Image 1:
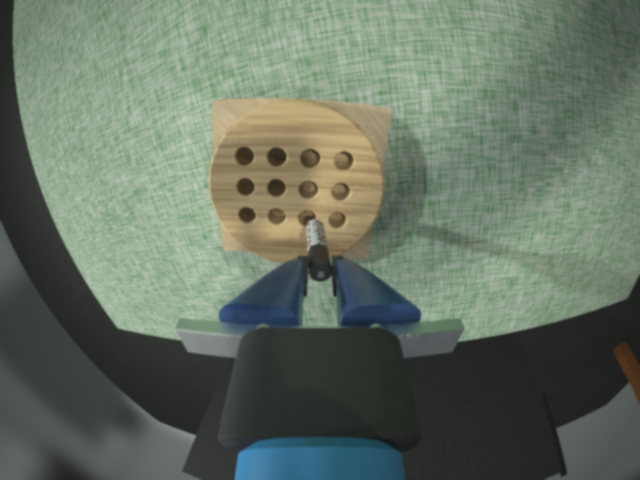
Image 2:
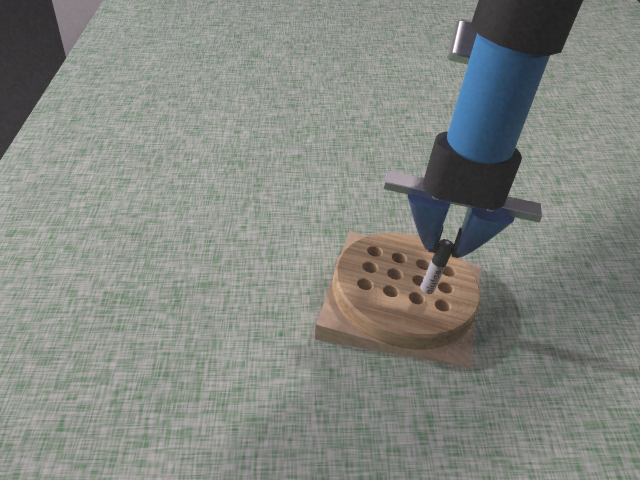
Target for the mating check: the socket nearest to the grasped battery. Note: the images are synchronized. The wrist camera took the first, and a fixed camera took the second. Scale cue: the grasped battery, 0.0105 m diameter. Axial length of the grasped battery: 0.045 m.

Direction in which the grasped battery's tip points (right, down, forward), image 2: [-0.20, 0.74, 0.65]
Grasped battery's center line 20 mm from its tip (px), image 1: x=317, y=245

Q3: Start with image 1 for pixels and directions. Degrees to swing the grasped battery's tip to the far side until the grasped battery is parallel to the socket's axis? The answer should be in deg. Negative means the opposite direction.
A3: -0.4

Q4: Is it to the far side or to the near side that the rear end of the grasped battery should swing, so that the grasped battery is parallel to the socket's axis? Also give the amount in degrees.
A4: Far side, 0.4°
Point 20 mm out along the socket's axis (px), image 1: x=305, y=234
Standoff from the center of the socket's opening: 11 mm
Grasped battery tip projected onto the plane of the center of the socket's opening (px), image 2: x=423, y=299
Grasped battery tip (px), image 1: x=315, y=227
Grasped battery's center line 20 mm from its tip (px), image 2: x=435, y=269
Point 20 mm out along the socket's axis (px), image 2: x=423, y=278

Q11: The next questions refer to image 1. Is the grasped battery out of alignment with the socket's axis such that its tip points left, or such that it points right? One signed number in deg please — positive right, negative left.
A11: -4.2

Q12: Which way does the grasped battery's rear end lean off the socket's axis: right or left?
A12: Right
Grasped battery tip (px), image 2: x=427, y=289
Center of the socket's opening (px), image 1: x=307, y=218
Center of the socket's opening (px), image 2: x=416, y=298
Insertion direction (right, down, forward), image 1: [0.00, -0.52, 0.85]
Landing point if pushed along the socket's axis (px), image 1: x=315, y=218

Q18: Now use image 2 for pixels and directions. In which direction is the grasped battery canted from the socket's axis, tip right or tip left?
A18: Left

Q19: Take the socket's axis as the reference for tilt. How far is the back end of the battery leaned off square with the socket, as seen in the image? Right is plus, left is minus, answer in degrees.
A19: 4.1°
